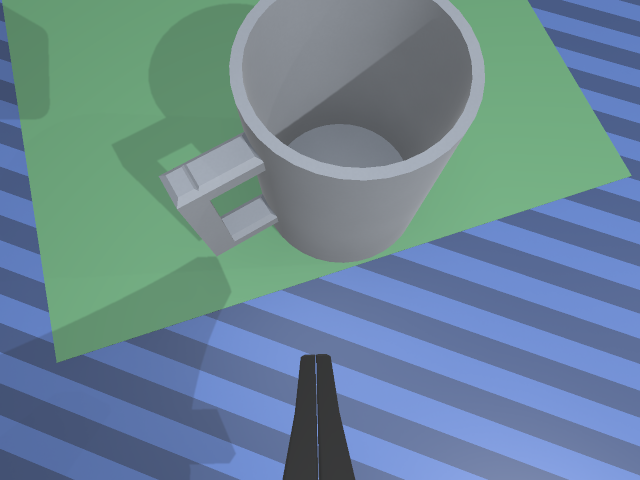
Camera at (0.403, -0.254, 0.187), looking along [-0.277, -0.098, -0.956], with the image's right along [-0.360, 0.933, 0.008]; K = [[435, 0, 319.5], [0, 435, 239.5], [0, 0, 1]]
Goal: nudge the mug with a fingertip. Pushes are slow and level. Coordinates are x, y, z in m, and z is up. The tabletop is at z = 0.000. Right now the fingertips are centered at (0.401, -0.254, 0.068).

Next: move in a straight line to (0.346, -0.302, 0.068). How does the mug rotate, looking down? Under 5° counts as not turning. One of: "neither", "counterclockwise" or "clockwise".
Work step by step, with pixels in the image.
The push goes from (315, 367) to (234, 135).
In the image, it goes mostly up.
The center of mass is at (331, 157). Projected to the push's height, it's at (335, 110).
The push's line passes left of the center of mass.
Pushing up, left of the center of mass, turns it clockwise.
Answer: clockwise

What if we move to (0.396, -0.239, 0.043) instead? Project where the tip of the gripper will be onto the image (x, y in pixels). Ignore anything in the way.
(367, 371)

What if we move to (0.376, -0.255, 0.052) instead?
(341, 289)

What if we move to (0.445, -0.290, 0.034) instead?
(160, 461)

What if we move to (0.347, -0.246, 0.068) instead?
(409, 199)
